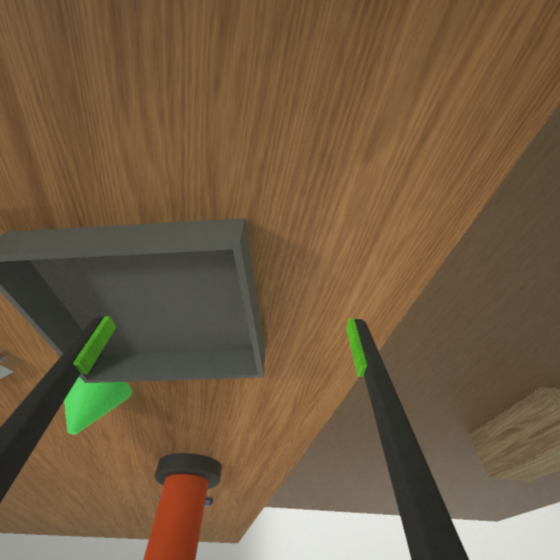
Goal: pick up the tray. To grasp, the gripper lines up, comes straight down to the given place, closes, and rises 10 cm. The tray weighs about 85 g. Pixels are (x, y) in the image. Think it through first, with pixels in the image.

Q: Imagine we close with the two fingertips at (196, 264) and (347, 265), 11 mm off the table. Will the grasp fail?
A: Way in: clear.
The fingers overlap it by 15 mm from their tips.
Width at the pads: 3 mm
Once gripped, the pads press on it head-on.
Weight: about 85 g
Center of mass: (154, 308), 76 mm horizontally from the middle of where it's gripped
The pads can hold that.
Answer: No
